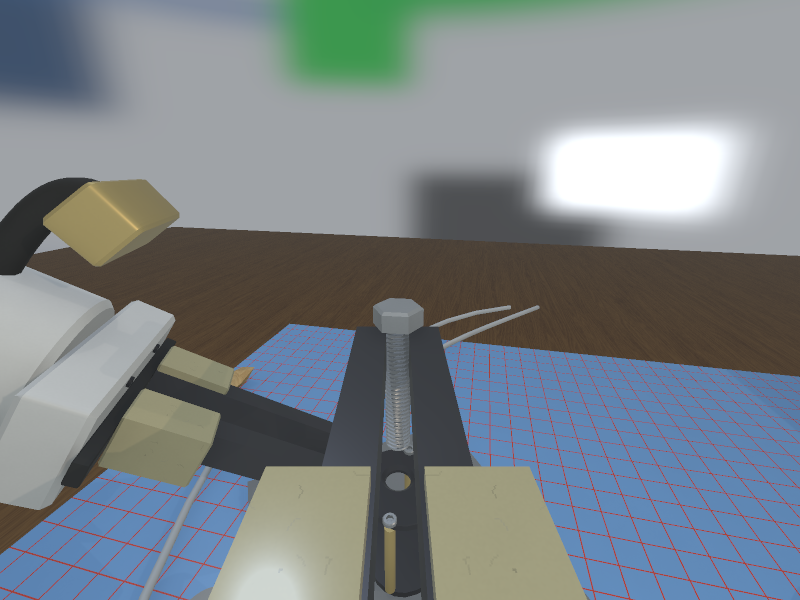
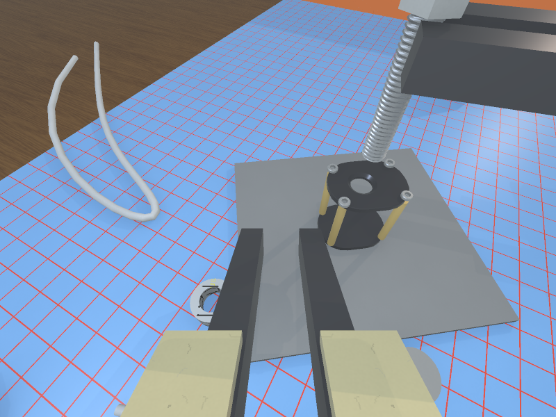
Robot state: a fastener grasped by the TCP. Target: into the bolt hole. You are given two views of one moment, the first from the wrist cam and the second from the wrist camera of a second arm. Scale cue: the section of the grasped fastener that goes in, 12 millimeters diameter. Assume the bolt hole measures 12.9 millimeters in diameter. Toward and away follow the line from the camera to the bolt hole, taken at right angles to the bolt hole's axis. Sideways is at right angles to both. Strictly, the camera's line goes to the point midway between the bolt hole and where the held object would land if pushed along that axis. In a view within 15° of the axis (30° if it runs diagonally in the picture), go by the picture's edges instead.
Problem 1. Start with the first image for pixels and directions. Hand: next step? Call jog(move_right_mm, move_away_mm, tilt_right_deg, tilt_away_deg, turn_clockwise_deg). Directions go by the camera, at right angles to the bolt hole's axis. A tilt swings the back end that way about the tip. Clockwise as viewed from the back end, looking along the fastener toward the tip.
jog(0.2, -0.1, 0, 0, 0)
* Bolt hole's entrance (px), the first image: [398, 477]
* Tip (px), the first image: [398, 442]
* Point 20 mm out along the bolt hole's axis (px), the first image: [398, 445]
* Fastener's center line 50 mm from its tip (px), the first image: [398, 351]
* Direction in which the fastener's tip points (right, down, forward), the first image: [0.00, 0.94, 0.34]
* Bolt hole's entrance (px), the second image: [362, 183]
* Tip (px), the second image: [373, 154]
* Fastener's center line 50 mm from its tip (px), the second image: [413, 50]
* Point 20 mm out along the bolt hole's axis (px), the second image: [372, 157]
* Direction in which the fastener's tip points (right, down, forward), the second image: [-0.01, 0.59, 0.81]
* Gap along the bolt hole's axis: 22 mm
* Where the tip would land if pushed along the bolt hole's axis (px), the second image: [362, 183]
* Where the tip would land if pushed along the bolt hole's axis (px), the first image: [397, 477]

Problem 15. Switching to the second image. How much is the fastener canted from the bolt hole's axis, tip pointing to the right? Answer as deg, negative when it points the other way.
0
